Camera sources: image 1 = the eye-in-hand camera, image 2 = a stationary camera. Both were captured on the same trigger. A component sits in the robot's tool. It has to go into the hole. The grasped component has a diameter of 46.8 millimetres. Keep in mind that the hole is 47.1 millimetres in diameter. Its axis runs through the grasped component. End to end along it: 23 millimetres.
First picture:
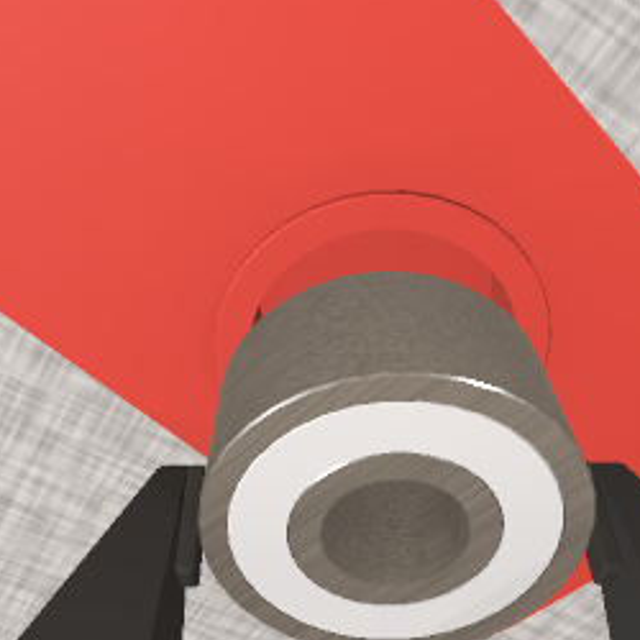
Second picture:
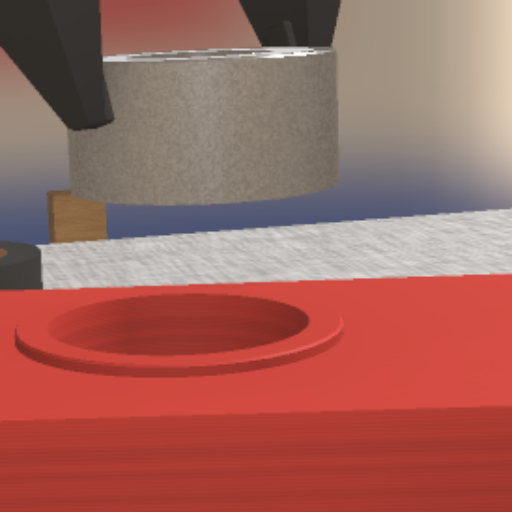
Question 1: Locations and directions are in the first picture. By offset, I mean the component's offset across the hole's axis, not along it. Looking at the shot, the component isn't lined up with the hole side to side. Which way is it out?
Left
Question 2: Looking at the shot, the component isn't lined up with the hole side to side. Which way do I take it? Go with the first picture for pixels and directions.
Right
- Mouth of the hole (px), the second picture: (177, 321)
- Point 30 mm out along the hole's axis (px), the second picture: (171, 155)
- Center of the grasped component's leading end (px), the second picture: (203, 185)
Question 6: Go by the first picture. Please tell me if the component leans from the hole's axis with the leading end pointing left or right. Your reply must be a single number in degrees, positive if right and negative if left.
+0.2
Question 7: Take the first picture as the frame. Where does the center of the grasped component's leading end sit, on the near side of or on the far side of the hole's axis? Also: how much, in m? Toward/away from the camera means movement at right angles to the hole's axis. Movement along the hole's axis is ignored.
Near side, 0.0056 m
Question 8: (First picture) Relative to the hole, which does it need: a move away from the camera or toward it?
away
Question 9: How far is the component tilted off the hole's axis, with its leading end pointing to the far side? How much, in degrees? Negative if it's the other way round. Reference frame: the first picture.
-0.6
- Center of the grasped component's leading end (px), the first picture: (380, 415)
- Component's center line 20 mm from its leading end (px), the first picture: (392, 518)
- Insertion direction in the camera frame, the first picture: [0.01, -0.52, 0.85]
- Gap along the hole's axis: 0.0248 m
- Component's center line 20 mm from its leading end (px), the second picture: (199, 70)
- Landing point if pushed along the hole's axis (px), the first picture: (370, 326)
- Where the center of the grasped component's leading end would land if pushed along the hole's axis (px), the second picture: (208, 323)
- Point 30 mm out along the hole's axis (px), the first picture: (399, 467)
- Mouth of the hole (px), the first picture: (382, 352)
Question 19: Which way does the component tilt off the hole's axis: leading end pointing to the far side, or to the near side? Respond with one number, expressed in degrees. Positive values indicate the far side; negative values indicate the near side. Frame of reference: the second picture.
-0.5
